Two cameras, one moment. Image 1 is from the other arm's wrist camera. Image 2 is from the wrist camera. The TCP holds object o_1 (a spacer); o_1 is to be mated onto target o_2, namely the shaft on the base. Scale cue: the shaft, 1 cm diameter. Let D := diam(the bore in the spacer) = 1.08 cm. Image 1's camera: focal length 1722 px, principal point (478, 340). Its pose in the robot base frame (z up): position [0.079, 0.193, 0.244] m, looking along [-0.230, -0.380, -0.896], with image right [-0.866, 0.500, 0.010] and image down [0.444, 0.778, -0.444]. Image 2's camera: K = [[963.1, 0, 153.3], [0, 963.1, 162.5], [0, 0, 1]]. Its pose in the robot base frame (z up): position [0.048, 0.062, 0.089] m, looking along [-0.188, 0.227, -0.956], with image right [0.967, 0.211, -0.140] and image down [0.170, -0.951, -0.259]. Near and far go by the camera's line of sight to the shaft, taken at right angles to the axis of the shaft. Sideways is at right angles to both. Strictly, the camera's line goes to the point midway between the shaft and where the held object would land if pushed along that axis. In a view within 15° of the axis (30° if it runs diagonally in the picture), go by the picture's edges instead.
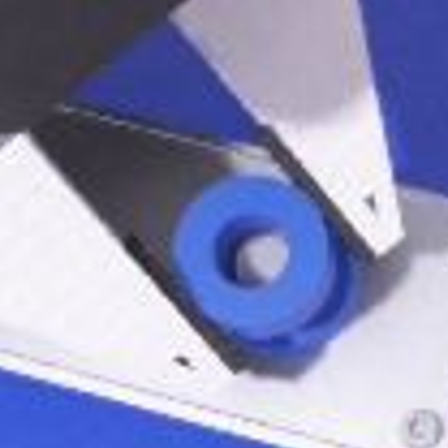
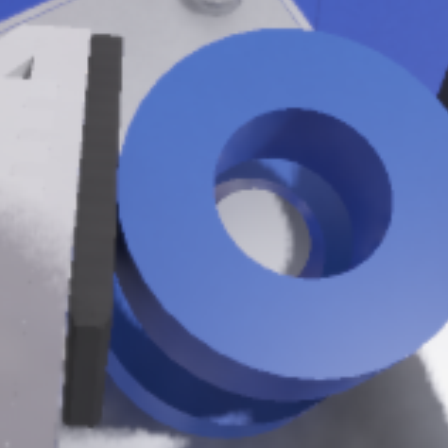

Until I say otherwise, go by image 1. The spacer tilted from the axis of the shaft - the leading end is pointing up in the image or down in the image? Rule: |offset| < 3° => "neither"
neither
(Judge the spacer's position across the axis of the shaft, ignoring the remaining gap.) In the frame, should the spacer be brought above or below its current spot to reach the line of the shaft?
Above
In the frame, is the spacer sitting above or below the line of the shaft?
Below
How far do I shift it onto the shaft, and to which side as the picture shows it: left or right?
0.6 mm to the right
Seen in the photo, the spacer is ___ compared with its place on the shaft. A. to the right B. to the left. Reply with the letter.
B
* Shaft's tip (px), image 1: (267, 261)
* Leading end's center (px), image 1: (261, 263)
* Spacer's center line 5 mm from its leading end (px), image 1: (254, 255)
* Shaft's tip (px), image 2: (257, 238)
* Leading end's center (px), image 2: (274, 232)
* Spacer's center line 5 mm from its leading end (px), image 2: (292, 207)
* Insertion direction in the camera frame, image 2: [-0.09, 0.39, 0.92]
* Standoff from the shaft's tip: 1.2 mm
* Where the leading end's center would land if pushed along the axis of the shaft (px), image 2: (270, 238)
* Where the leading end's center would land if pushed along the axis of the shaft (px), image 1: (263, 265)
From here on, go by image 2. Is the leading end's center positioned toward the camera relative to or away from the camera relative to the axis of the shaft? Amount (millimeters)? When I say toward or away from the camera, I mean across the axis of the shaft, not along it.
Away, 0.5 mm
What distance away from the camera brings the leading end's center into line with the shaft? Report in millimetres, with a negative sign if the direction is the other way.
-0.5
